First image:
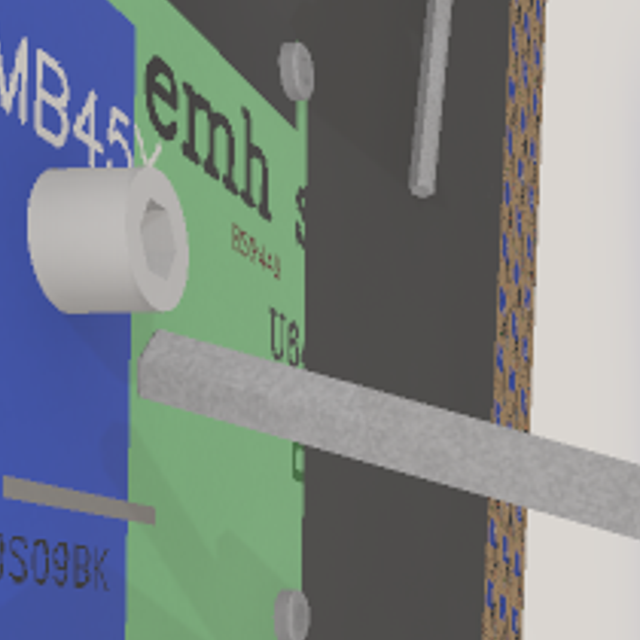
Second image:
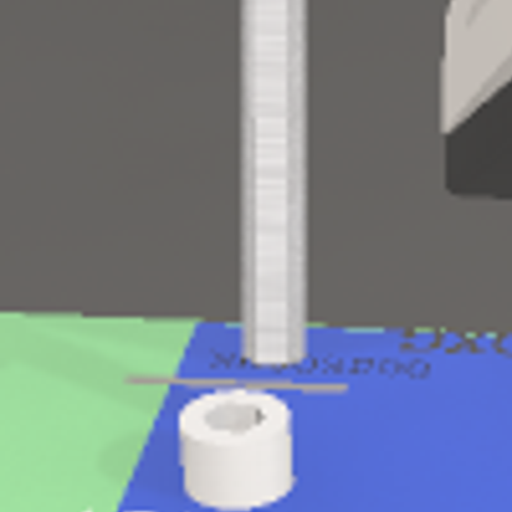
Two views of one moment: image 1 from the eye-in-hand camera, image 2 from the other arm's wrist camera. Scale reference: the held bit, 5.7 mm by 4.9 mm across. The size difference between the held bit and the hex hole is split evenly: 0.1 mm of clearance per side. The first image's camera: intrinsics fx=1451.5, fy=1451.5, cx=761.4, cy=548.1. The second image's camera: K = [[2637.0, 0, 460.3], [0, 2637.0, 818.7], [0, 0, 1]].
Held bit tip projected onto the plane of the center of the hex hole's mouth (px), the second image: [274, 368]
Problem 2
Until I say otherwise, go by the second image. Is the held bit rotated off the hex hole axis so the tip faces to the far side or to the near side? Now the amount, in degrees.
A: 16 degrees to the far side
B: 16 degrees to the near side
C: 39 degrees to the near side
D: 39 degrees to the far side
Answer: B
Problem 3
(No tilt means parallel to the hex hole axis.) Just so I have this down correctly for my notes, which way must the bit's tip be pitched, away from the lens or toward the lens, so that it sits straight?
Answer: Away
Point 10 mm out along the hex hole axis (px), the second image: [226, 319]
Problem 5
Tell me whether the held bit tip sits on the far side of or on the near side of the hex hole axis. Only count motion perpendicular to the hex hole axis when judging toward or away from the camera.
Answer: Far side
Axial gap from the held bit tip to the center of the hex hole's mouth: 0.8 mm
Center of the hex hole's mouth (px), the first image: [158, 239]
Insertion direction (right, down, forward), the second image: [0.02, 0.79, 0.62]
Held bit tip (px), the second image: [274, 361]
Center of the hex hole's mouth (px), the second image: [234, 417]
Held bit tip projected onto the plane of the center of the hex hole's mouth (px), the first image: [143, 364]
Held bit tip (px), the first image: [154, 364]
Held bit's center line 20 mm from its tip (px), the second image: [273, 145]
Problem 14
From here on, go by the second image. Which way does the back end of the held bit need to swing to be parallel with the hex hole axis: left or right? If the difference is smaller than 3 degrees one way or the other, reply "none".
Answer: Left
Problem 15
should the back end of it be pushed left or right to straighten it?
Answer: left
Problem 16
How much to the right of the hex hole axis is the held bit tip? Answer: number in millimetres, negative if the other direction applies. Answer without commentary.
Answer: 4.1
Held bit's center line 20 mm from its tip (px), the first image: [425, 441]
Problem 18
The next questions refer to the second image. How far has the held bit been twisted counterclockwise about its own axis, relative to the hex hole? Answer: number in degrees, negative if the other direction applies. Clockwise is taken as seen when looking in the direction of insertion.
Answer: 4
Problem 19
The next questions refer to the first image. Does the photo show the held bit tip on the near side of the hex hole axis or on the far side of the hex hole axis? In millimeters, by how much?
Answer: 4.3 mm to the near side
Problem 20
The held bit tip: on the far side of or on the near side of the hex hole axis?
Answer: Near side
